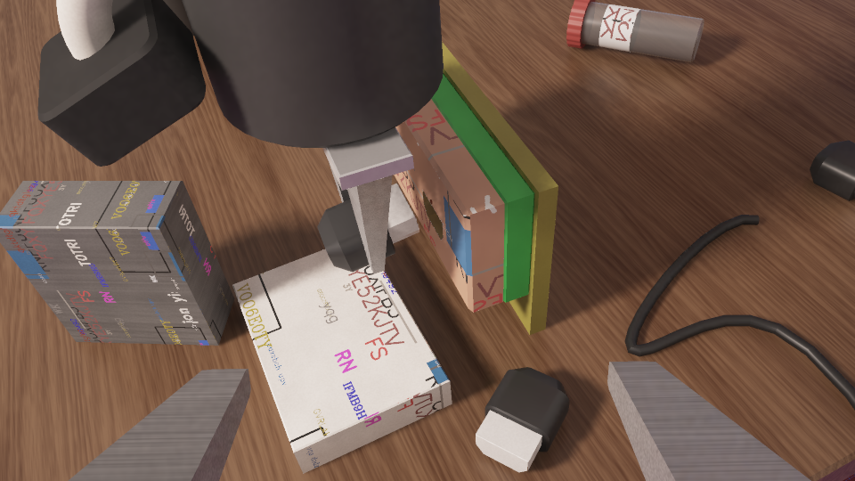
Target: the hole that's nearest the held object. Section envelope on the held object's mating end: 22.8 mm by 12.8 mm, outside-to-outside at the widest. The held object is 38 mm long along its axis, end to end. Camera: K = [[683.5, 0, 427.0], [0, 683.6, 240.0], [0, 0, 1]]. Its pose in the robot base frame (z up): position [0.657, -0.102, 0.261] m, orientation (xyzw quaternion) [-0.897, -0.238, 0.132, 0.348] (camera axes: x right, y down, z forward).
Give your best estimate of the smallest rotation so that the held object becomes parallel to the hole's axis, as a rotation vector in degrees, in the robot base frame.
[-7, 5, 1]
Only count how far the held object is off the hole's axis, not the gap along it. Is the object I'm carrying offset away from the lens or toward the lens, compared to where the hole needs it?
It's offset toward the lens.
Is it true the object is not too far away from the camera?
Yes
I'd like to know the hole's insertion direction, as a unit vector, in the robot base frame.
[0.61, 0.79, 0.00]
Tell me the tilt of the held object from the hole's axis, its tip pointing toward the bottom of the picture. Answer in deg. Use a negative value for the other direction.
-6
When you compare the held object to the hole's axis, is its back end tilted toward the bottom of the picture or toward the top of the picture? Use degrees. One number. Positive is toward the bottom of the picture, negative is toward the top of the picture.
6
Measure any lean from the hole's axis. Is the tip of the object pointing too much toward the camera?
Yes
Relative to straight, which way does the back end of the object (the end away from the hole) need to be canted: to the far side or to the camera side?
Camera side
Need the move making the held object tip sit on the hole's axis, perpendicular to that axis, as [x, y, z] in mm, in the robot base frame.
[-1.4, 1.1, -10.3]
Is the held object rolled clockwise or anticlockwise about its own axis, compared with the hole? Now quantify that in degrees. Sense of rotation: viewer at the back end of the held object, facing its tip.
anticlockwise, 1 degree
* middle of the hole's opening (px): (433, 217)
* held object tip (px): (409, 209)
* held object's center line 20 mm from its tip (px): (366, 228)
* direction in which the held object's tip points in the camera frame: [0.91, -0.40, 0.08]
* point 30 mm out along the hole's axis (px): (368, 238)
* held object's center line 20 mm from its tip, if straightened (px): (364, 224)
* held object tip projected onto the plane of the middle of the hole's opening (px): (433, 202)
